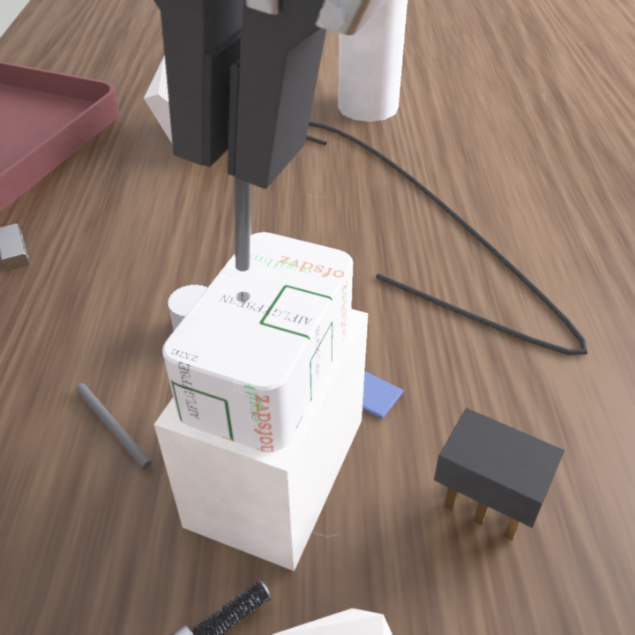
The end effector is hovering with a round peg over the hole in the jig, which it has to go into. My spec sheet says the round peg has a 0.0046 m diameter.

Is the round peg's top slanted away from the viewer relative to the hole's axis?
no

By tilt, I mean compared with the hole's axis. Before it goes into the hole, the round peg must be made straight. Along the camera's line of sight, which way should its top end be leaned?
Away from the camera

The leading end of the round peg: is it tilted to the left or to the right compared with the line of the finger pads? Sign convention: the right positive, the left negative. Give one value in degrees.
0.0

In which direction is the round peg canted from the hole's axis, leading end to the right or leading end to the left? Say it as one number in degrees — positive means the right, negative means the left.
-4.1

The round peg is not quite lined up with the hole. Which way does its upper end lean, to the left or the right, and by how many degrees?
To the right, 4.1°

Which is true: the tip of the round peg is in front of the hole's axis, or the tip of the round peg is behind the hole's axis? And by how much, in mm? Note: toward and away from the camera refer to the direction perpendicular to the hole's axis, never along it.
0.6 mm behind

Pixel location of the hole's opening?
(242, 296)

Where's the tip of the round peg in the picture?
(242, 266)

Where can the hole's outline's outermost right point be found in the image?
(250, 295)

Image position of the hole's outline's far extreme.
(242, 291)

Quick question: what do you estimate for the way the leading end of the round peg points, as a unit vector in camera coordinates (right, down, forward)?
[-0.09, 0.62, 0.78]

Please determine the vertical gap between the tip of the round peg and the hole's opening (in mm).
11.5

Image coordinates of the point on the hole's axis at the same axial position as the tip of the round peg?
(239, 268)

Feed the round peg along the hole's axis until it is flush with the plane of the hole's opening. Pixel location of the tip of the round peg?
(245, 295)
